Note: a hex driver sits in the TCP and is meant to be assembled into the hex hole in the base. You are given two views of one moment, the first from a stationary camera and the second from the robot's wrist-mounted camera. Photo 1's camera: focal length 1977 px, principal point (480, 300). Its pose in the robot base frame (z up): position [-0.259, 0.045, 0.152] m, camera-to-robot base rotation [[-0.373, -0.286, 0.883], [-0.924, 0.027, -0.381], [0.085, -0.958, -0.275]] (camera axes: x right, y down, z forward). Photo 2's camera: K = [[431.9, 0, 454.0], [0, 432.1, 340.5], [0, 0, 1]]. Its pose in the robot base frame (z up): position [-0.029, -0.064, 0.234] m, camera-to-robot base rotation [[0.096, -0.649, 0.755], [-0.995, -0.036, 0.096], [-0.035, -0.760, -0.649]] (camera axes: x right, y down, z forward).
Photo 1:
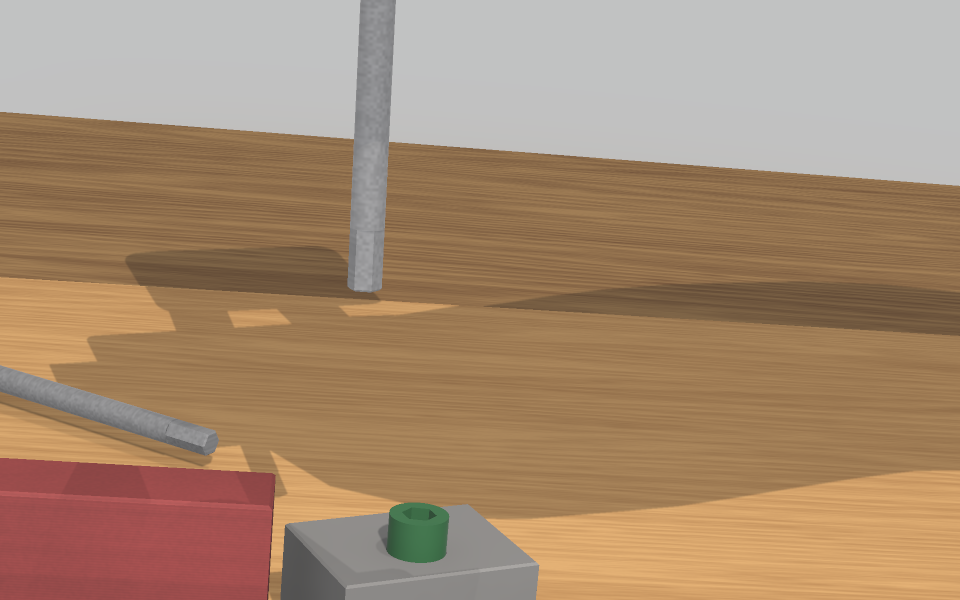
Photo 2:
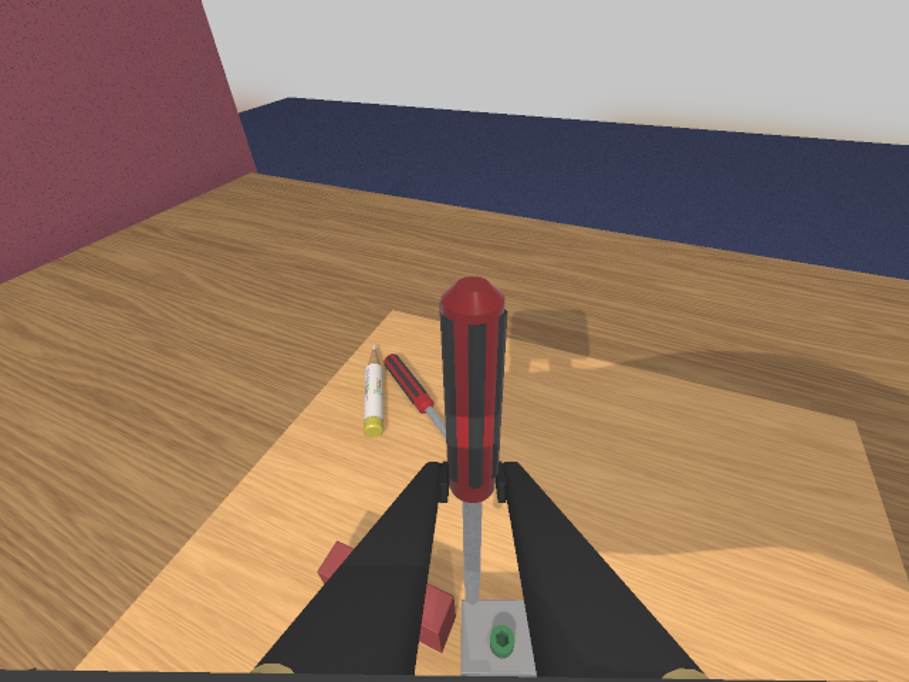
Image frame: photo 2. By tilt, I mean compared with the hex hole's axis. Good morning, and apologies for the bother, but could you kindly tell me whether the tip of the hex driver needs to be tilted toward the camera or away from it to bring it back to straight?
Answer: Away
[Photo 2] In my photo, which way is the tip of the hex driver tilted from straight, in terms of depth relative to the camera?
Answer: Toward the camera
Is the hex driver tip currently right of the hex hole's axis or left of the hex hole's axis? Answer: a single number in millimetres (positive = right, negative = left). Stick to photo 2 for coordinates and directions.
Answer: -12.3
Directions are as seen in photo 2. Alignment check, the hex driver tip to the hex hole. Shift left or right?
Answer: right
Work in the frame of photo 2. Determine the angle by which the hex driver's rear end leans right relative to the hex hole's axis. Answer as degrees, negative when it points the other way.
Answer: 0
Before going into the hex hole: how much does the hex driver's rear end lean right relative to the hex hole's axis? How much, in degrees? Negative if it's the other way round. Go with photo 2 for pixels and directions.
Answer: 0
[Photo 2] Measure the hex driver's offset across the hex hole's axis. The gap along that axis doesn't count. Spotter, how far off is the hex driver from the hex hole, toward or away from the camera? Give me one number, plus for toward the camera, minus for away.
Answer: -0.9 mm
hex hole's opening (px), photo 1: (419, 513)
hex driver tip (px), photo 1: (364, 289)
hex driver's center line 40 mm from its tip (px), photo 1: (376, 39)
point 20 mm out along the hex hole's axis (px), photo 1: (428, 401)
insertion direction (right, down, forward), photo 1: [-0.08, 0.96, 0.27]
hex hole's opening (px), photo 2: (502, 638)
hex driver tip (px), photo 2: (472, 597)
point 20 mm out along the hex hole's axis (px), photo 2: (504, 622)
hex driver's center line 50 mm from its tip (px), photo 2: (472, 517)
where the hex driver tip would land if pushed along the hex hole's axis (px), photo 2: (472, 632)
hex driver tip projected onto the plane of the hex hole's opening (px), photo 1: (348, 516)
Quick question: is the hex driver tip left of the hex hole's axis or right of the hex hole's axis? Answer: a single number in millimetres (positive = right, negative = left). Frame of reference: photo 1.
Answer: -11.8
